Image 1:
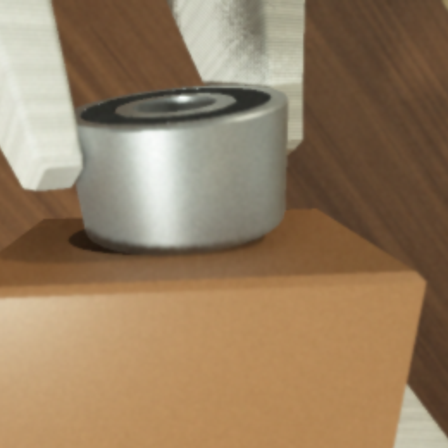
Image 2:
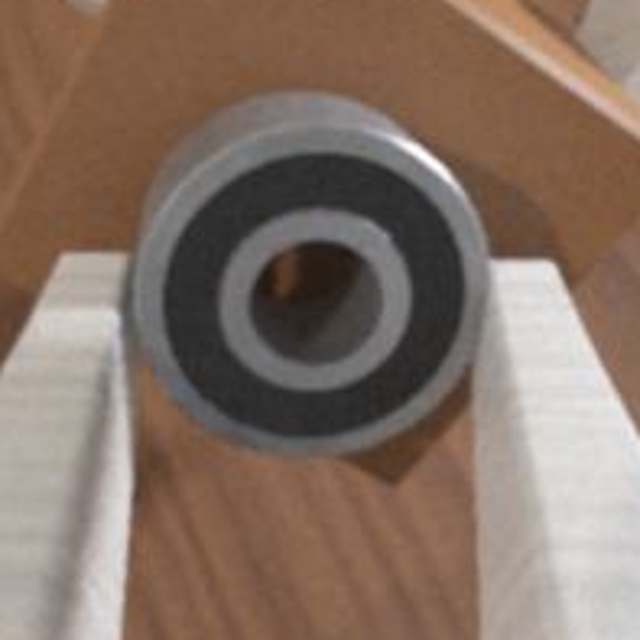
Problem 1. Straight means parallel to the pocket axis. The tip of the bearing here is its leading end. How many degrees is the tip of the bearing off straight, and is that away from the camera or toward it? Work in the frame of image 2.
6.8°, away from the camera
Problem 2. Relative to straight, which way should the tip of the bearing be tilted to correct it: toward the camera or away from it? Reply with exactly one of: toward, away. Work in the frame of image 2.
toward
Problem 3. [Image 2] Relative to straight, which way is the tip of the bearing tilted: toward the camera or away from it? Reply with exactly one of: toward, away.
away
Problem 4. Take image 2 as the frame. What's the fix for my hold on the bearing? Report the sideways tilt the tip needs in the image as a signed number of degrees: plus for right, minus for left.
7.4°
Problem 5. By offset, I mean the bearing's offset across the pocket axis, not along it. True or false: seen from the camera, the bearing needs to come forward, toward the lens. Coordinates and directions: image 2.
False
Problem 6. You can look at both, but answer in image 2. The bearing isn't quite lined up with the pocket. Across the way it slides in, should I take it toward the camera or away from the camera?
away
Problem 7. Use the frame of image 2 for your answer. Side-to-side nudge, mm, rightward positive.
2 mm
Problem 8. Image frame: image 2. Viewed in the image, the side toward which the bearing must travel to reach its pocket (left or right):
Right
